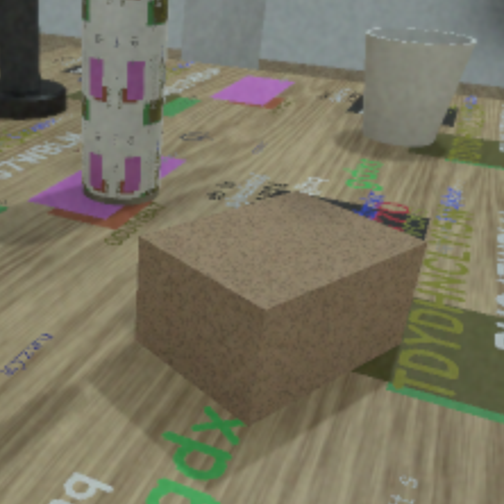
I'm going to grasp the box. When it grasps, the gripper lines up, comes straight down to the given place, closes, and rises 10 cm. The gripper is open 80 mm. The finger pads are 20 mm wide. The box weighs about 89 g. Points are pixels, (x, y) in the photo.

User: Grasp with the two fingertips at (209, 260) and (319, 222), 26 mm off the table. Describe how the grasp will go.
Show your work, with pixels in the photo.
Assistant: Way in: a finger hits the box at (228, 220).
Answer: A finger hits the box on the way in.
